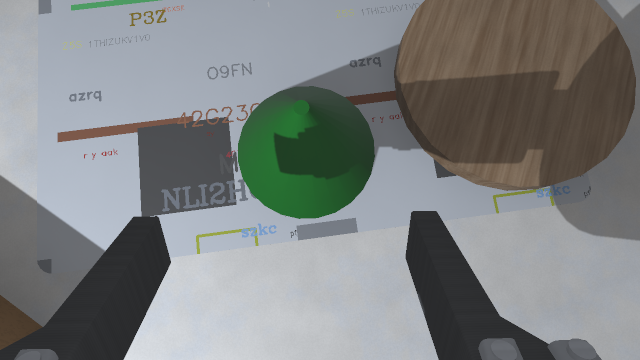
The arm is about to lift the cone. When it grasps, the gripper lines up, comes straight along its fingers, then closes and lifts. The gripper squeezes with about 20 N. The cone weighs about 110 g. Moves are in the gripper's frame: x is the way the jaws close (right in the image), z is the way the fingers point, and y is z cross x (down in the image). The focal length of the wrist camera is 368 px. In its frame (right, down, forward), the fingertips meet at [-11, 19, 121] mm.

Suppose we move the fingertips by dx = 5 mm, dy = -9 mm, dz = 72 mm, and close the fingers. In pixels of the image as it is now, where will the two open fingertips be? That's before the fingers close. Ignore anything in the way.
[223, 132] and [387, 129]

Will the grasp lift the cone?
No.
